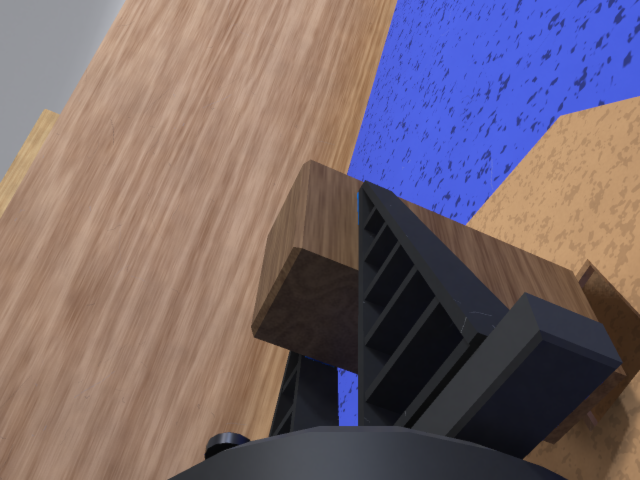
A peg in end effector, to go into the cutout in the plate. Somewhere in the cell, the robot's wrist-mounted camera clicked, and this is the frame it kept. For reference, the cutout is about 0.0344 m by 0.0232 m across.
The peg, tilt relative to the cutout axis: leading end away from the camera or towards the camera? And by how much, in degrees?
Away, 1 degree
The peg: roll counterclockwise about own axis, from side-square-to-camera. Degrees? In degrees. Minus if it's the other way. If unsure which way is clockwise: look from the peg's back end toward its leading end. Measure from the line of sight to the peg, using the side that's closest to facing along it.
-33
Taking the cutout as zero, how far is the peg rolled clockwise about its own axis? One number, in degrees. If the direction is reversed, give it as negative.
10
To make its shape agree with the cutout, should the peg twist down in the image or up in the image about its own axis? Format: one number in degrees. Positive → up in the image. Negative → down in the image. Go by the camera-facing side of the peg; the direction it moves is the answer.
10
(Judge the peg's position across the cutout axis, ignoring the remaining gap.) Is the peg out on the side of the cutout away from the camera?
No
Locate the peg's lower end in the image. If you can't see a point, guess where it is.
(568, 354)
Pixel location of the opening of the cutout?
(588, 338)
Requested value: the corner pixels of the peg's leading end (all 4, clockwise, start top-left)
(575, 279), (625, 377), (560, 438), (524, 336)
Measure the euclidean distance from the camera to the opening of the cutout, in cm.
15.8 cm
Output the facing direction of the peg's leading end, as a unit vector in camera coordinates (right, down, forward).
[0.91, 0.36, 0.20]
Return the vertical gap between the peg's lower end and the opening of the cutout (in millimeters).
4 mm
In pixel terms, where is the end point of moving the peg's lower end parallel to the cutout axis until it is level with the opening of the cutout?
(584, 360)
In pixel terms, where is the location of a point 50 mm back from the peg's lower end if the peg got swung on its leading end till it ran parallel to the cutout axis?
(369, 275)
